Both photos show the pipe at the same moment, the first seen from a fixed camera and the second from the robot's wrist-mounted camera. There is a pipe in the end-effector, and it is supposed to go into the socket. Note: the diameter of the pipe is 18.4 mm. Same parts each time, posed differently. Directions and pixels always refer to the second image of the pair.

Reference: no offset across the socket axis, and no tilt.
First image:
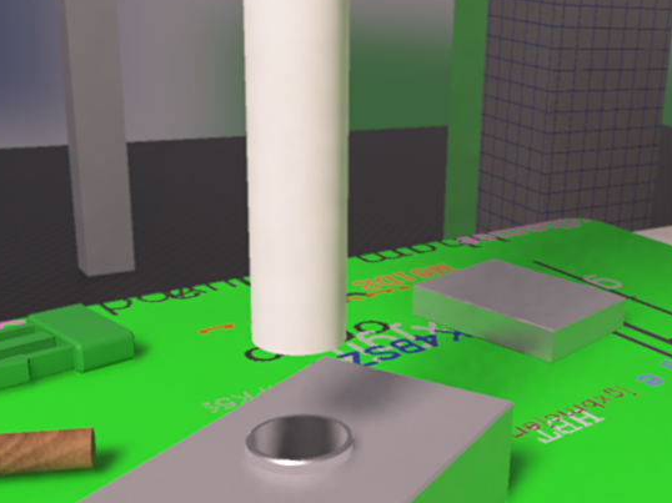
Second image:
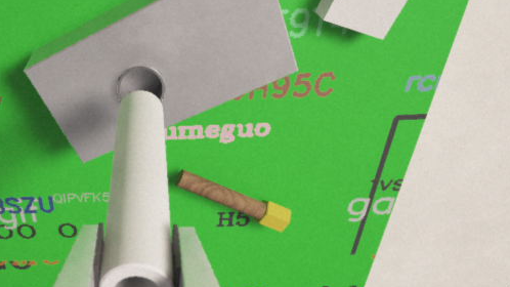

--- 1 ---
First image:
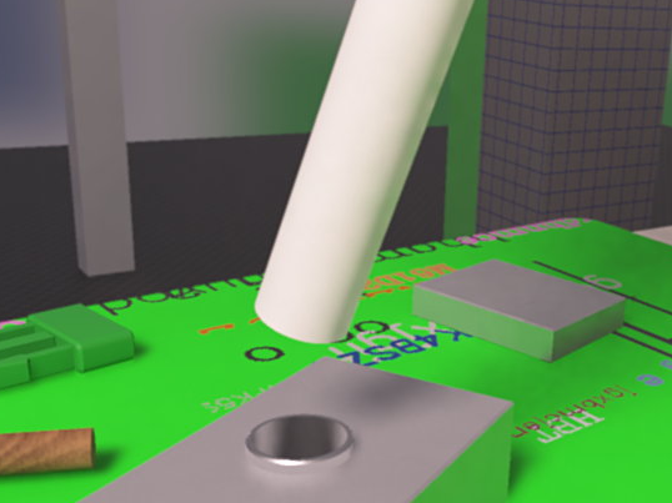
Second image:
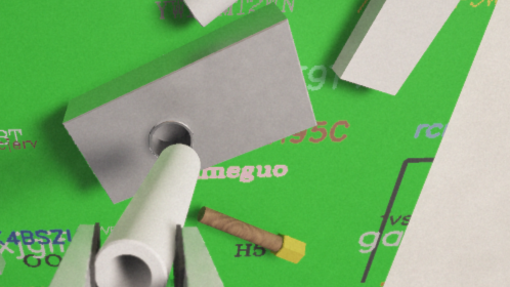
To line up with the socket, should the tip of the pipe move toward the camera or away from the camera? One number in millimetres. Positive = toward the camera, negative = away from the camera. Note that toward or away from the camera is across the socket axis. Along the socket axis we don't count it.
-4.2
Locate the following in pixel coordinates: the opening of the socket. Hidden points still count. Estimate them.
(171, 141)

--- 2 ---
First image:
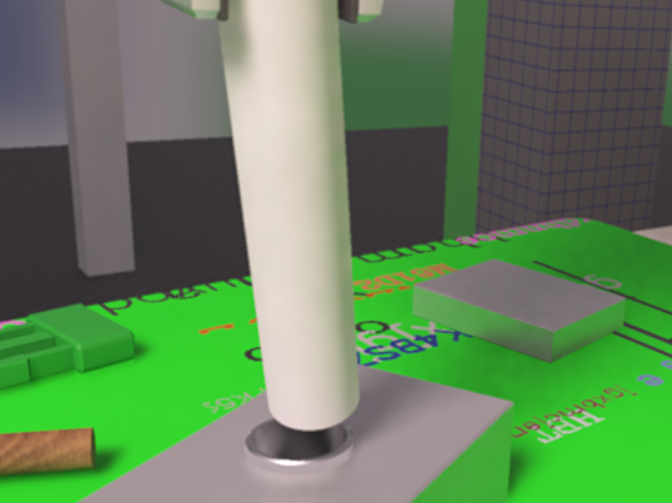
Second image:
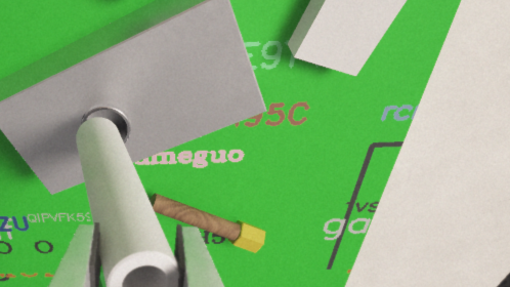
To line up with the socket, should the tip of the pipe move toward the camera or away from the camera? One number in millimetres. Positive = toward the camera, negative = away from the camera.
-0.4
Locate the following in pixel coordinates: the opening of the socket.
(105, 129)

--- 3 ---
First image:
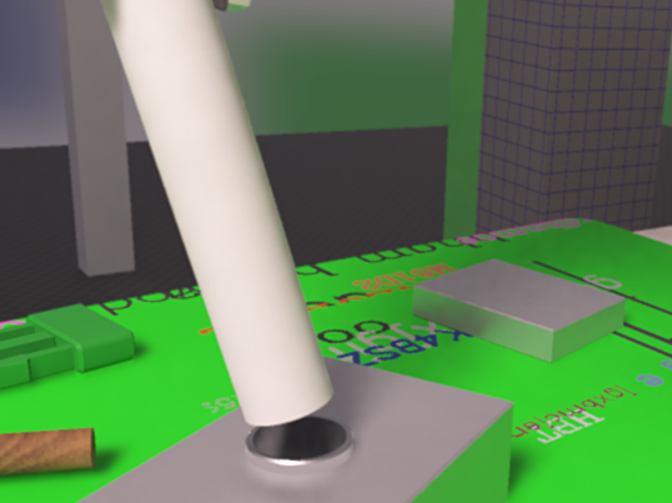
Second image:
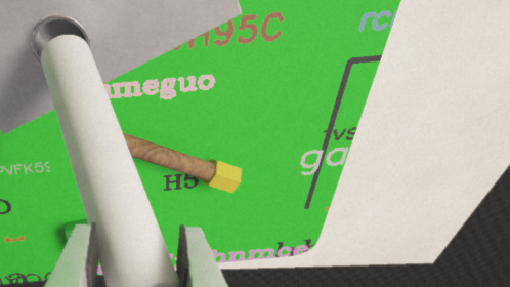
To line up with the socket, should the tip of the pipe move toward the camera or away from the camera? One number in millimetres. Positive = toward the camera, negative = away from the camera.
0.8
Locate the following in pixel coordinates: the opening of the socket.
(60, 45)

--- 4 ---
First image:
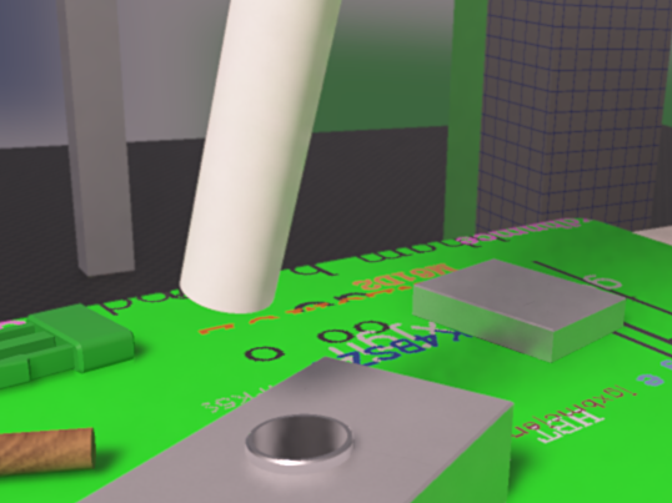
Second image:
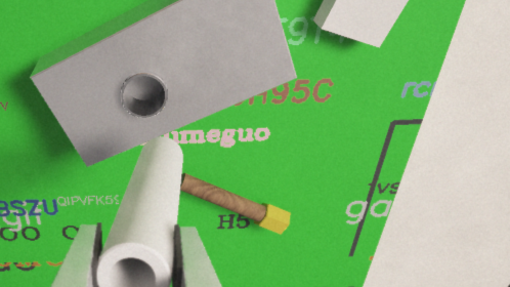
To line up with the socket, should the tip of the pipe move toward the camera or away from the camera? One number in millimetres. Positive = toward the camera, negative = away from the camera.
15.5
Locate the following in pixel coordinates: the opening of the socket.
(144, 96)

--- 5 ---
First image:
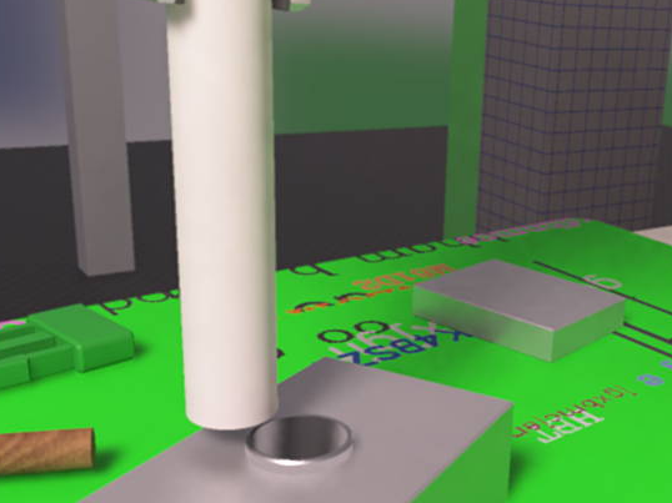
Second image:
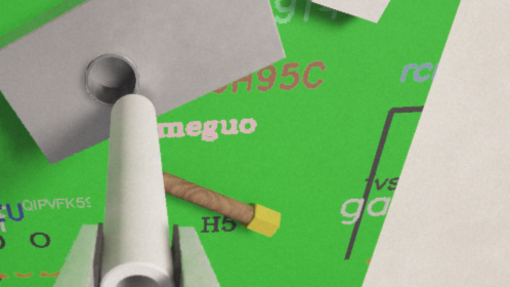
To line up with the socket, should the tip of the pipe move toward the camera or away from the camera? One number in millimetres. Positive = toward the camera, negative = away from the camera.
13.2
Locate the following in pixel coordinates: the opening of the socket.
(112, 81)
